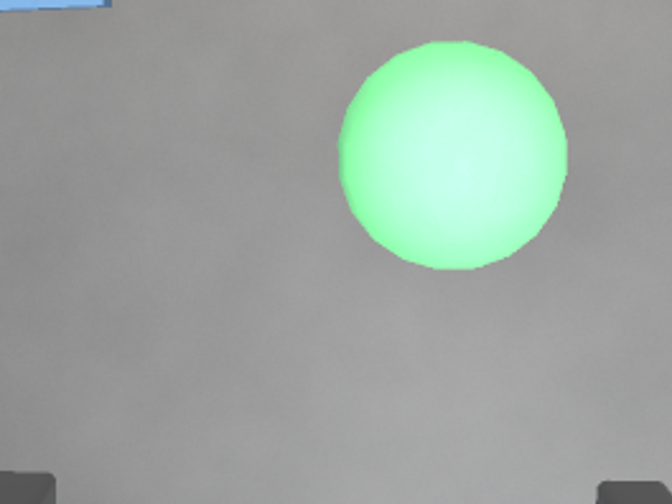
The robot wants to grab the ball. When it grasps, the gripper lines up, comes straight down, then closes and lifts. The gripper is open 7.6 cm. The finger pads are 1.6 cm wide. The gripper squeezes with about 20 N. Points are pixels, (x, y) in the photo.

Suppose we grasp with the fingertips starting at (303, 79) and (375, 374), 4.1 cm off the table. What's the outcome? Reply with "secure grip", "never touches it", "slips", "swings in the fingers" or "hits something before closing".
slips
